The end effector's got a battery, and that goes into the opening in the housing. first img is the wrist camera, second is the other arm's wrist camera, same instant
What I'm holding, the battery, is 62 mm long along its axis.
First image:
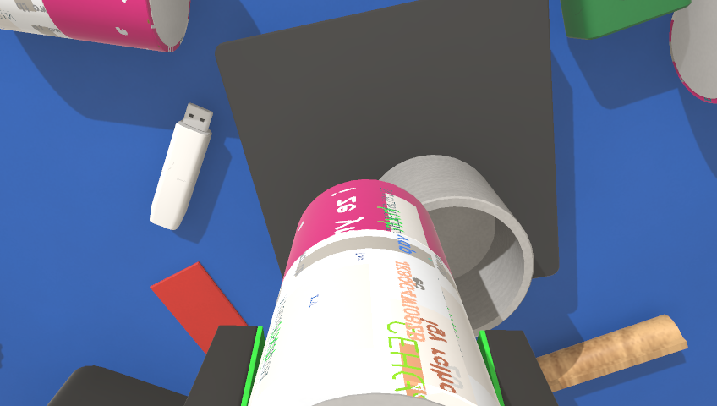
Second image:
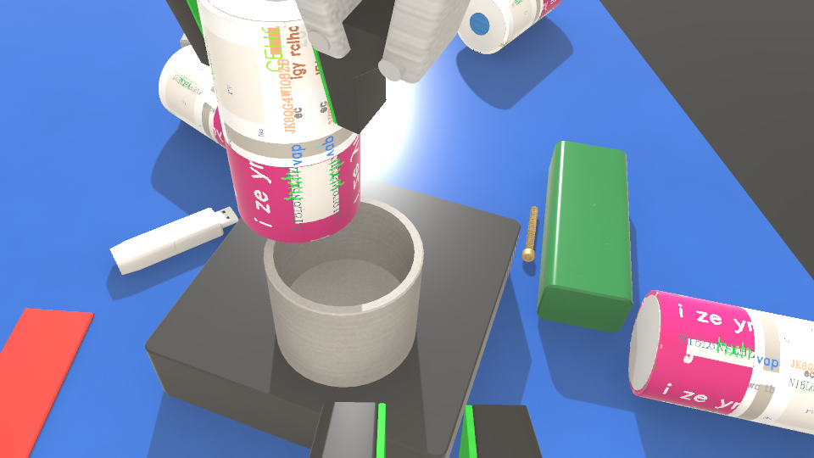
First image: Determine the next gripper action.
Move the battery 1.8 cm to the right and 1.3 cm away from the viewer. Then guide it straight in.
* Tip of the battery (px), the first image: [365, 245]
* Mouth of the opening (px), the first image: [450, 274]
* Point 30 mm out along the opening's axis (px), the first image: [481, 360]
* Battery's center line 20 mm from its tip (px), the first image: [367, 292]
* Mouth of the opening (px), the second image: [344, 249]
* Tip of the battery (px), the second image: [299, 198]
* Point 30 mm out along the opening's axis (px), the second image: [341, 159]
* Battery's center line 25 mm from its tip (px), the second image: [292, 125]
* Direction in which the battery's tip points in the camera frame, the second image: [-0.05, 0.68, 0.73]
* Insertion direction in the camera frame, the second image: [-0.05, 0.68, 0.73]
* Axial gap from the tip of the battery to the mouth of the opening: 0.0 cm
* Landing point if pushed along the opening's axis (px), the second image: [299, 199]
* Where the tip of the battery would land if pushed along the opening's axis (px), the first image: [365, 244]
